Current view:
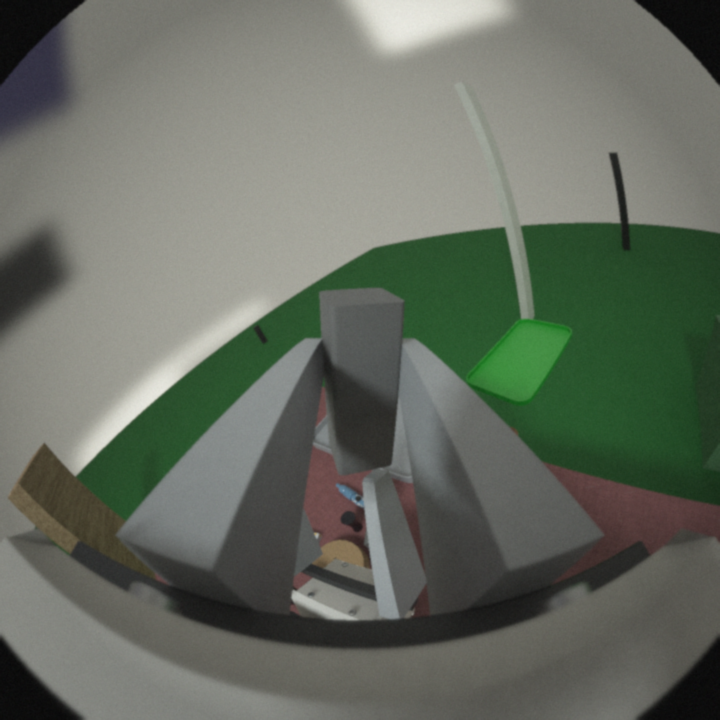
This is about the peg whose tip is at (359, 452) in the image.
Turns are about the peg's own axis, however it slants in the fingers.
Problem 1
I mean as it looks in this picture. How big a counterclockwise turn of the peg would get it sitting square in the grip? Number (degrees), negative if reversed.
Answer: -15.7
